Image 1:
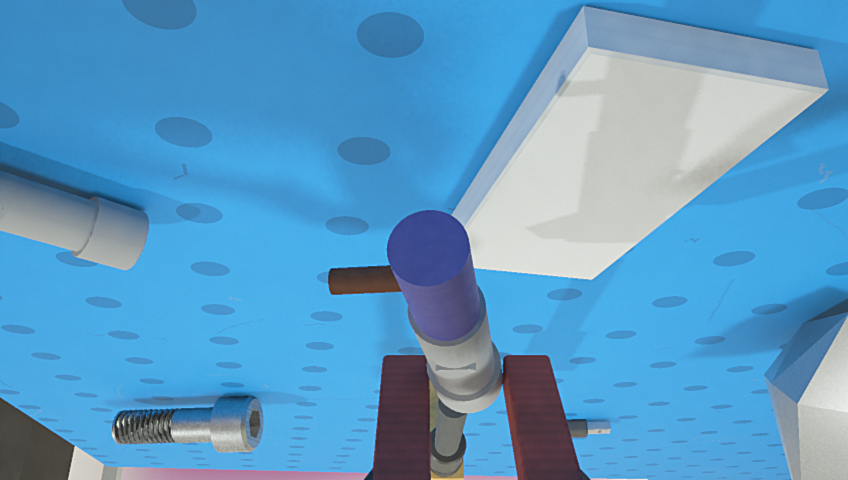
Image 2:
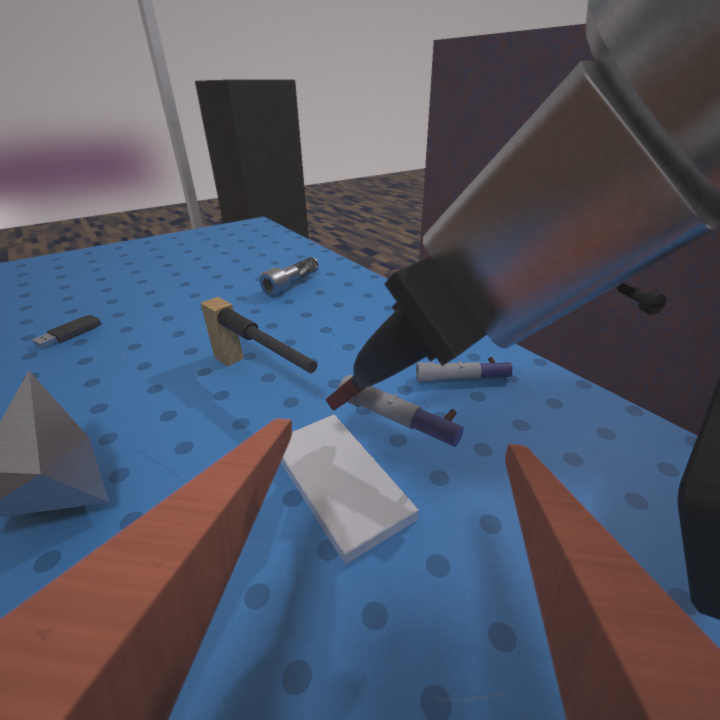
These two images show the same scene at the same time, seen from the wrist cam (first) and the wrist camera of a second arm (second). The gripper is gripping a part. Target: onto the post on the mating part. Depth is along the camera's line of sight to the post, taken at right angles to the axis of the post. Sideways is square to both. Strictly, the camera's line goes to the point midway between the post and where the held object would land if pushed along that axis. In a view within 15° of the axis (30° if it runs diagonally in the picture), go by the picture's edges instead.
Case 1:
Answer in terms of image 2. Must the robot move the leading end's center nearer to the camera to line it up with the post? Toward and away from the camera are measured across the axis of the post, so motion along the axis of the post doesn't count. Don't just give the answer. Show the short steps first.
Image 2: leading end at (345, 387), post at (312, 367)
Image 1: leading end at (468, 378), post at (454, 402)
Let g be the gap along the axis, d the offset away from image 2's camera, and s the offset downward in image 2
s ≈ 0.3 mm
In image 2 it looks 19.6 mm out along the axis: 0.76 g + 0.65 d = 19.6
In image 1 it looks 1.9 mm across the axis (right is positive): -0.8 d + 0.6 s = 1.9
Solving: g = 27.6 mm, d = -2.2 mm
Final answer: no
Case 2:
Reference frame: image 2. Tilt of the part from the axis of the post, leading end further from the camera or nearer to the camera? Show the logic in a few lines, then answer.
Leading end at (345, 387)
50 mm back along its center line: (432, 425)
If it were straight, that would be at (424, 433)
The difference has a component of 3.7 px further from the camera
At about 0.88 px/mm, that's 3.7 / 0.88 = 4.2 mm
Its rear end leans asin(4.2 / 50) = 5° that way, so its leading end points nearer to the camera
Final answer: nearer
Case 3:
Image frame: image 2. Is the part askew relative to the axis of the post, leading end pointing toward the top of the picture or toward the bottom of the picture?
down
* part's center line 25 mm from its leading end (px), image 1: (456, 342)
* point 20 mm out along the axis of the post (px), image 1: (457, 381)
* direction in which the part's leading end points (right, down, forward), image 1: [0.13, 0.42, 0.90]
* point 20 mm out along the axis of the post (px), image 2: (337, 381)
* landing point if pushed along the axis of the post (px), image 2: (310, 366)
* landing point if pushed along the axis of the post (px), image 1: (461, 408)
